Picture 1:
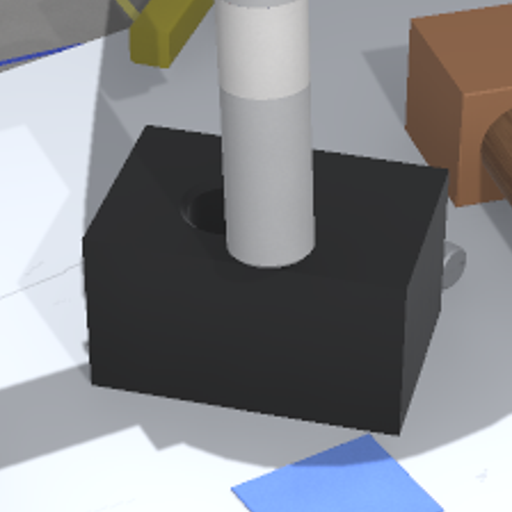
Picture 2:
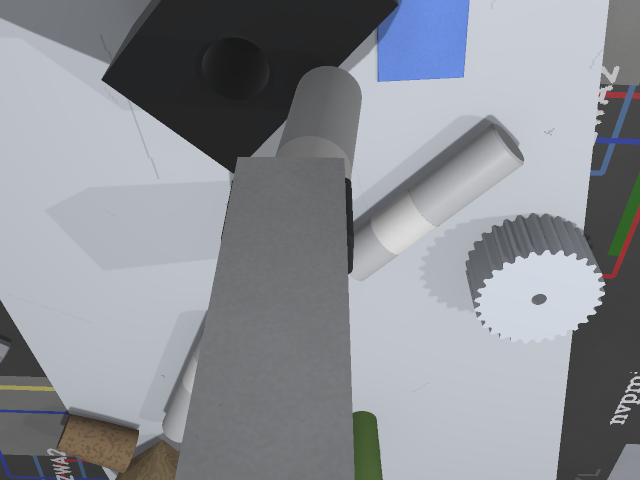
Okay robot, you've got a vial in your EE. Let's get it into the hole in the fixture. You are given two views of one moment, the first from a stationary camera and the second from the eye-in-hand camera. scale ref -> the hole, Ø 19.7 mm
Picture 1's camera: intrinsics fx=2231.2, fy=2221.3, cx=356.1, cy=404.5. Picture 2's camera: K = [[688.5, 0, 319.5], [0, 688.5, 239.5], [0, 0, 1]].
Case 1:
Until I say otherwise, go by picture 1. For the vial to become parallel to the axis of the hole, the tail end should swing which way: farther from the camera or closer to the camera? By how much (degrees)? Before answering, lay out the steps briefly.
Tip at (270, 247)
50 mm back along its center line: (262, 36)
If it were straight, that would be at (271, 47)
The difference has a component of 12.0 px farther from the camera
At about 2.53 px/mm, that's 12.0 / 2.53 = 4.7 mm
Its tail end leans asin(4.7 / 50) = 5° that way, so its tip points closer to the camera
Answer: 5° closer
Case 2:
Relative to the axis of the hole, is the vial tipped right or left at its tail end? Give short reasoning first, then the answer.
Tip at (270, 247)
50 mm back along its center line: (262, 36)
If it were straight, that would be at (271, 47)
The difference has a component of 8.3 px left
At about 4.94 px/mm, that's 8.3 / 4.94 = 1.7 mm
Its tail end leans asin(1.7 / 50) = 2° that way, so its tip points right
Answer: Left
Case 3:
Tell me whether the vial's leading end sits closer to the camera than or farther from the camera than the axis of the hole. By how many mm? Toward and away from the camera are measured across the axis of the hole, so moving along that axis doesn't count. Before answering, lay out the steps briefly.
Picture 1: tip at (270, 247), hole at (230, 205)
Picture 2: tip at (329, 95), hole at (235, 72)
Let g be the gap along the axis, d the offset away from picture 1's camera, and s the offset to the right in picture 1
s ≈ 9.0 mm
In picture 1 it looks -9.1 mm out along the axis: 0.82 g + 0.57 d - 0.01 s = -9.1
In picture 2 it looks 27.2 mm across the axis (right is positive): -0.99 d + 0.17 s = 27.2
Solving: g = 7.0 mm, d = -25.9 mm
Answer: 25.9 mm closer
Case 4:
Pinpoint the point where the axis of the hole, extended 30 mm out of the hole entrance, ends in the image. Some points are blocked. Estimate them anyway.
(228, 92)
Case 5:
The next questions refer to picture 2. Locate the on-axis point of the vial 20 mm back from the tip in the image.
(321, 129)
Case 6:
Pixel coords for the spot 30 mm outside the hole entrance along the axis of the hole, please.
(222, 123)
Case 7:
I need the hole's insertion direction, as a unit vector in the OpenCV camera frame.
[0.01, -0.63, 0.78]
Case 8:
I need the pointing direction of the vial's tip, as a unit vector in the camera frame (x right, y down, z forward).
[0.11, -0.61, 0.78]
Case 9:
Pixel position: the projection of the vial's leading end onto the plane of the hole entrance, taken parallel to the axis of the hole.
(329, 84)
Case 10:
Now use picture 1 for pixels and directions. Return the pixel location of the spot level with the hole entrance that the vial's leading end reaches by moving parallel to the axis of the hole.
(270, 273)
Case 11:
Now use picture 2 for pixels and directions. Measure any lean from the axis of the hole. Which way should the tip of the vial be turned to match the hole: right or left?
Left
